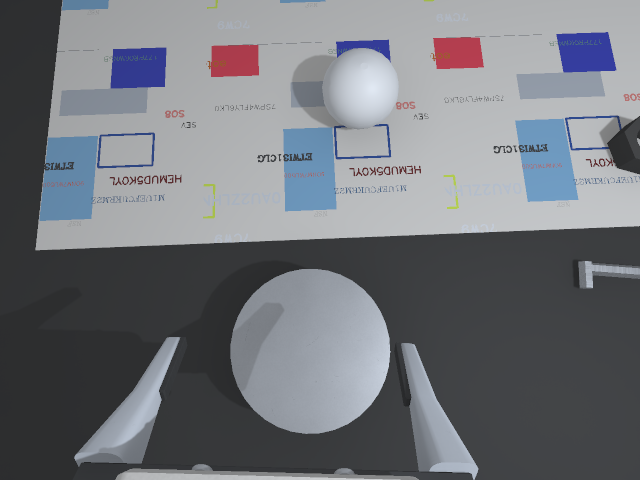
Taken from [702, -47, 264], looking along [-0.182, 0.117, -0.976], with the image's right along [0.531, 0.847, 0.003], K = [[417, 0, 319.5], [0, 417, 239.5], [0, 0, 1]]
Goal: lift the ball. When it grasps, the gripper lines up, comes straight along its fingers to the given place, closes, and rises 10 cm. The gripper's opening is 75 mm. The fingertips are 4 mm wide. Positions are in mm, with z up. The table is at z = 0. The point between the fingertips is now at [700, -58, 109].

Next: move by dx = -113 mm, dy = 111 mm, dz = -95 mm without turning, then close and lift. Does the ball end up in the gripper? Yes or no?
Yes

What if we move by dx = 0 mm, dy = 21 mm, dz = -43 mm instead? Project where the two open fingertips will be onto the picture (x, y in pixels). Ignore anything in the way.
[254, 314] and [414, 319]

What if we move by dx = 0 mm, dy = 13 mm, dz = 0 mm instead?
[217, 321] and [423, 327]

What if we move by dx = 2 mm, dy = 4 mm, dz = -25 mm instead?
[216, 338] and [395, 343]

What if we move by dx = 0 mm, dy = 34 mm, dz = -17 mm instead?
[273, 294] and [456, 298]

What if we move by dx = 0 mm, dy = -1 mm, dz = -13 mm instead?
[195, 340] and [387, 346]

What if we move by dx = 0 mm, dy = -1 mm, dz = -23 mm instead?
[201, 341] and [382, 346]

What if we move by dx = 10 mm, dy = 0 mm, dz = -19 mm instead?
[212, 361] and [400, 366]

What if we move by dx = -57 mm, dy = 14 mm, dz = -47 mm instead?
[186, 223] and [336, 227]
